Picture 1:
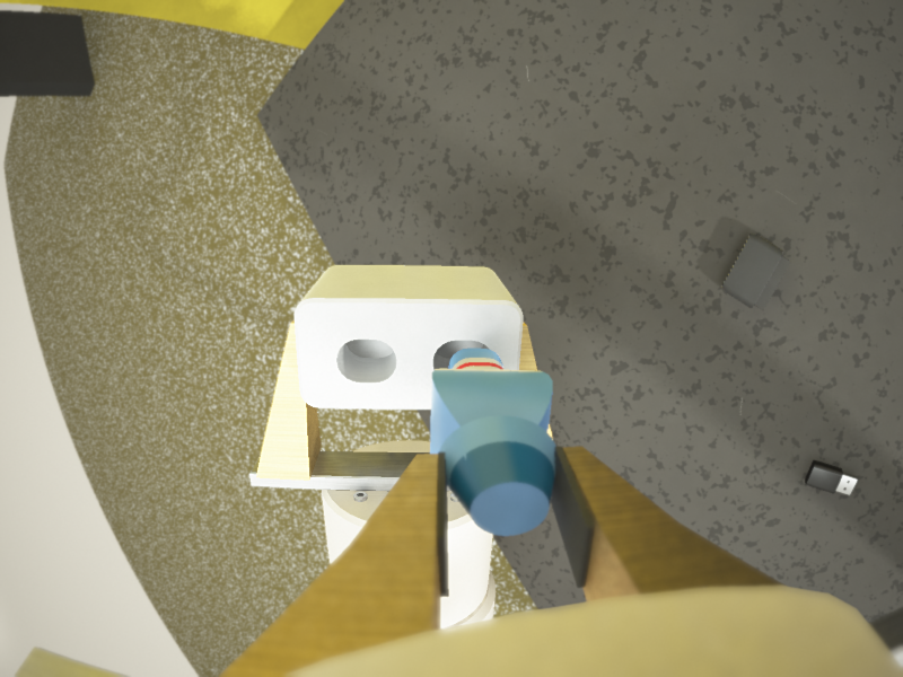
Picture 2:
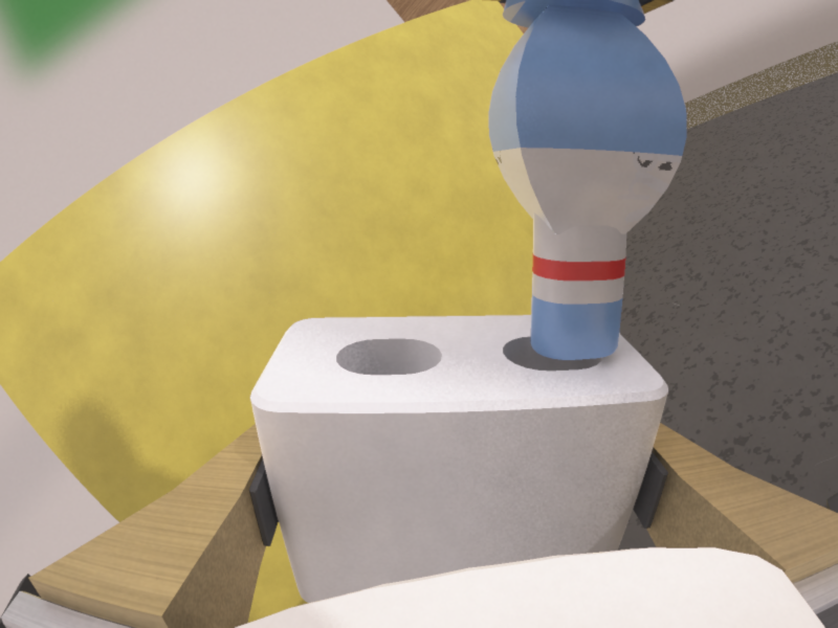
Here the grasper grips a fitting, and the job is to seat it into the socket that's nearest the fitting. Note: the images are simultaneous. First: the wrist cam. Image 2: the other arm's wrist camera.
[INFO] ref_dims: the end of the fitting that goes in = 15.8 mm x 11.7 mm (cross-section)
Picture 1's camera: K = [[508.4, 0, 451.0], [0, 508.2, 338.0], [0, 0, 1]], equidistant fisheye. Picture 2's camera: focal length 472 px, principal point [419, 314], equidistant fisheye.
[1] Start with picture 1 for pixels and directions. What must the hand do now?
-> Tilt the fitting's tail end 3.5° away from the camera, pivoting on its leading end. Shift the fitting 3.2 mm left and 1.7 mm toward the camera. Then push it straight in.

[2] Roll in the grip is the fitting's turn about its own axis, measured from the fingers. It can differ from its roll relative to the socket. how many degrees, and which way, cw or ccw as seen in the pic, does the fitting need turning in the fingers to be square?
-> 3.8° ccw

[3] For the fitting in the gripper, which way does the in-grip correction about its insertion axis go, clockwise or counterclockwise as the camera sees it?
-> counterclockwise
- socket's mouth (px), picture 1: [462, 362]
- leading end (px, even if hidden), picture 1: [475, 366]
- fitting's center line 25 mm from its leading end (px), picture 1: [483, 399]
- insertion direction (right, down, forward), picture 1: [-0.07, -0.33, 0.94]
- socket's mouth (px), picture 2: [552, 352]
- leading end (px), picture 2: [574, 346]
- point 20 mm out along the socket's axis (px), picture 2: [563, 239]
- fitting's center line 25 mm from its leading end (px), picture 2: [581, 201]
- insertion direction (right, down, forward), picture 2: [0.00, 0.93, 0.36]
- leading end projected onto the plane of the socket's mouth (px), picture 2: [573, 353]
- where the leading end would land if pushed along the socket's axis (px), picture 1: [474, 364]
